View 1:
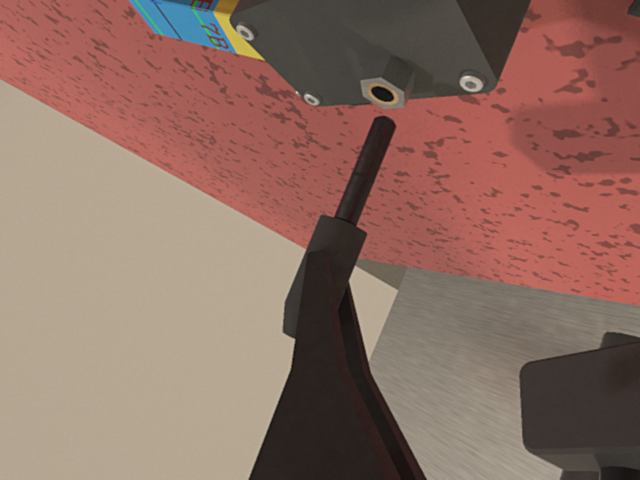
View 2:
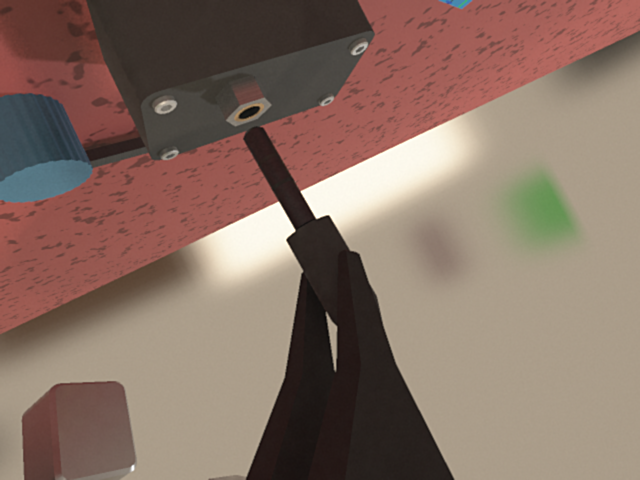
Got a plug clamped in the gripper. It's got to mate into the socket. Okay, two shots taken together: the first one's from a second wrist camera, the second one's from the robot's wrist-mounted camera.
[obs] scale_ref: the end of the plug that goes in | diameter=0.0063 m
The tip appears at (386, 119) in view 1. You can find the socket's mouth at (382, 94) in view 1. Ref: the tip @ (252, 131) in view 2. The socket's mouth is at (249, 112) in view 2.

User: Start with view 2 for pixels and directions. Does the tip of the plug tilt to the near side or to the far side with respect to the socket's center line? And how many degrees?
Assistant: far side, 4°
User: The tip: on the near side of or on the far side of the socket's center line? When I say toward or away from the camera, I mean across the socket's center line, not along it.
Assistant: near side
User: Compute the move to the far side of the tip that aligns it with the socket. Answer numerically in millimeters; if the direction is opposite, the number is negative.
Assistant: 3.4
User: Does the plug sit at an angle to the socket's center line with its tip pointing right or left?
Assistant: left
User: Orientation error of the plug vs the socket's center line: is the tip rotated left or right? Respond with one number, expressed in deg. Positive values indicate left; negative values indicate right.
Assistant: 3
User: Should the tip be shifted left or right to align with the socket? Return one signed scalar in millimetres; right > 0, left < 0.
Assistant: 1.6
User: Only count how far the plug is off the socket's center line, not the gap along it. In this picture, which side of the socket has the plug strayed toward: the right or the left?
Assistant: It has strayed toward the left.
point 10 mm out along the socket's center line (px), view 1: (367, 126)
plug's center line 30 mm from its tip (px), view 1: (343, 224)
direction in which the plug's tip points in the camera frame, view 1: [0.38, -0.92, 0.09]
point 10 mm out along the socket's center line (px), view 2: (265, 144)
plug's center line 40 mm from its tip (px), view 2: (327, 261)
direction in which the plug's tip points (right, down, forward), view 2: [-0.50, -0.86, 0.12]
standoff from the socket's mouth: 6.3 mm
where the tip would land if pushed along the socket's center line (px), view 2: (241, 110)
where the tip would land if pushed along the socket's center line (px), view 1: (395, 99)
